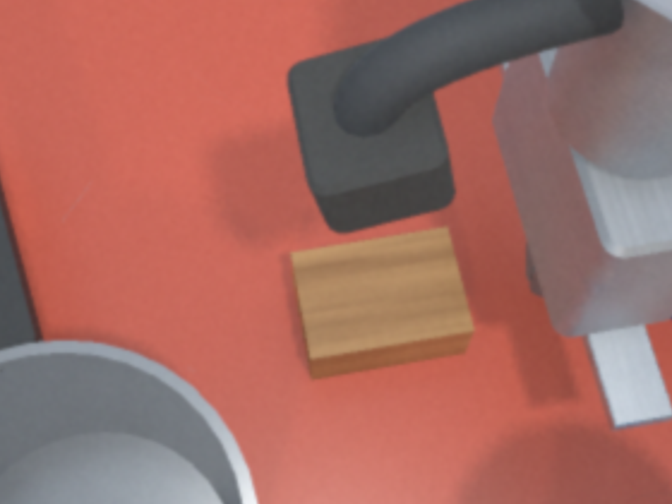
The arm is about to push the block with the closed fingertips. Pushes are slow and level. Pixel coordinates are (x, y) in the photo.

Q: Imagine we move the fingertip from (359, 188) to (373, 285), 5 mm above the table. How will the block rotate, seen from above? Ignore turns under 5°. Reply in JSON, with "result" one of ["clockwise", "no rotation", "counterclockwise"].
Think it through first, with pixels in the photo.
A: In the photo, it goes mostly down.
The center of mass is at (379, 303). Projected to the push's height, it's at (378, 310).
The push's line passes through the center of mass.
Pushing down, through the center of mass, slides it with almost no turn.
Answer: {"result": "no rotation"}
